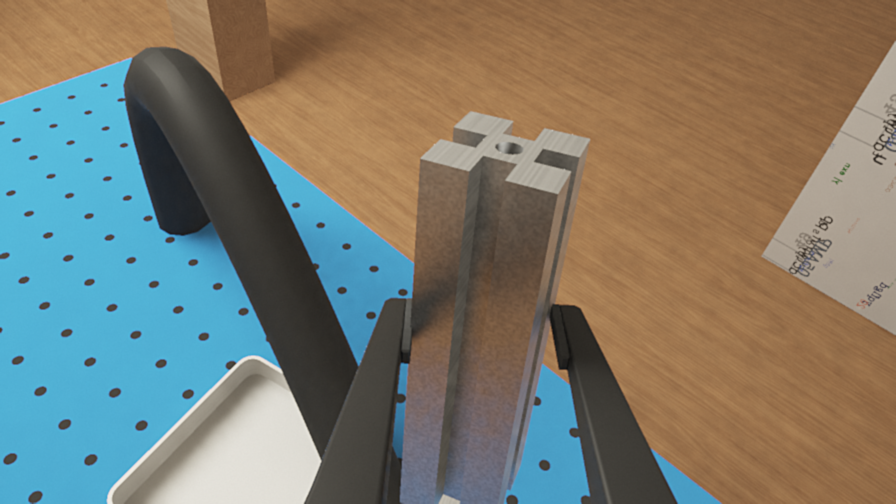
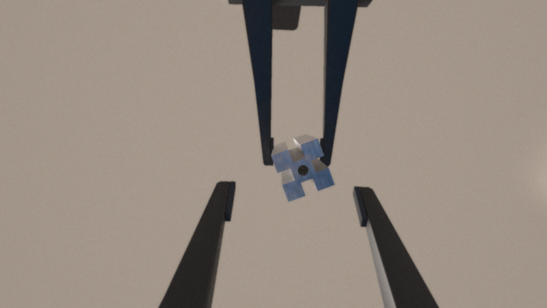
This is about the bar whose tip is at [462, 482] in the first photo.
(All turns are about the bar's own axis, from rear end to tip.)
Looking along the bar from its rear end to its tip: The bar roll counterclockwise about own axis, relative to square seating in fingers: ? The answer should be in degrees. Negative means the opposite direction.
-21
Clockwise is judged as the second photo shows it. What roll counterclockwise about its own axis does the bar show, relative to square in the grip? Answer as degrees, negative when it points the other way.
21
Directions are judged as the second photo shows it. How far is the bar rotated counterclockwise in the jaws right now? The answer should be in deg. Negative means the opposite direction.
21
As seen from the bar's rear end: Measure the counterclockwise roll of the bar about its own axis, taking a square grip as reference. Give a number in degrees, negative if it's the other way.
-21
